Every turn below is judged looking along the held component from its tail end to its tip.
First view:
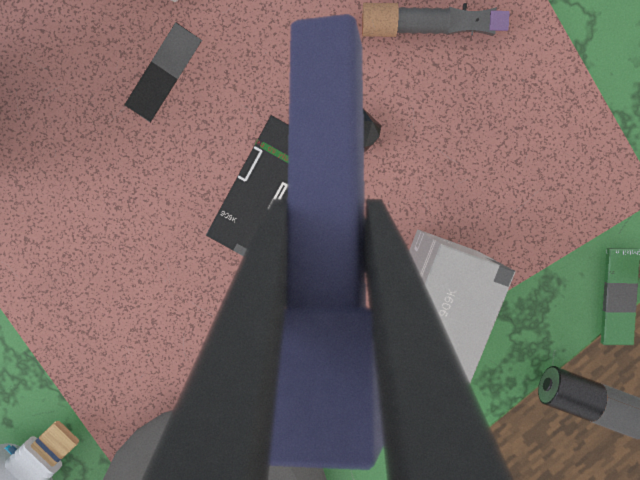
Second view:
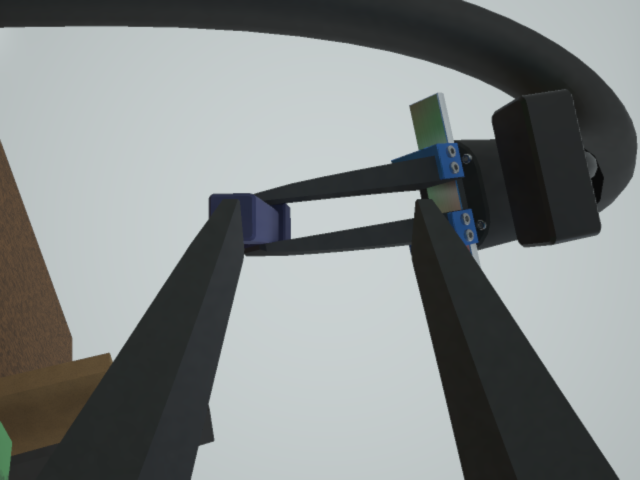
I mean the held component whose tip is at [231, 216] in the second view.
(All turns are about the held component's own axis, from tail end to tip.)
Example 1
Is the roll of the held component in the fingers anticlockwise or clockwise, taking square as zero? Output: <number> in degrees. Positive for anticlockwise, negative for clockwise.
11
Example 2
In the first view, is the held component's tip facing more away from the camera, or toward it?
away
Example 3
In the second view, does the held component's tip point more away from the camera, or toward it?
toward
